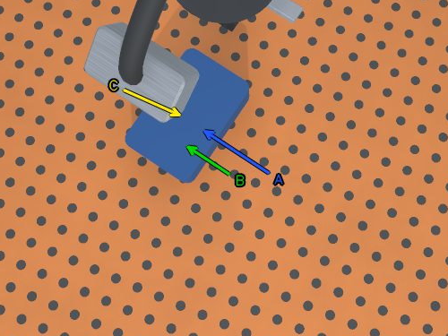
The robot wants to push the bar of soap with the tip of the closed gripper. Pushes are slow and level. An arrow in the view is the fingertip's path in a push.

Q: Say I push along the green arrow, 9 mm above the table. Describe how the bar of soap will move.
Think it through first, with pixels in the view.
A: The push goes from (228, 173) to (188, 147).
In the view, it goes mostly left.
The center of mass is at (189, 116).
The push's line passes below the center of mass.
Pushing left, below the center of mass, turns it clockwise.
Answer: It slides, and turns clockwise by about 15° (seen from above).
